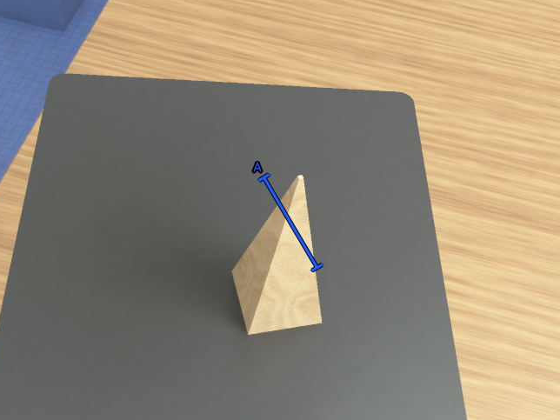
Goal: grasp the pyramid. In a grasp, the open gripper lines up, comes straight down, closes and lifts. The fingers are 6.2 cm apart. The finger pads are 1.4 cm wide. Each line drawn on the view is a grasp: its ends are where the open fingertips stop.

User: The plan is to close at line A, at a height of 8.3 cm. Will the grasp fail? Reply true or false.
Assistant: false
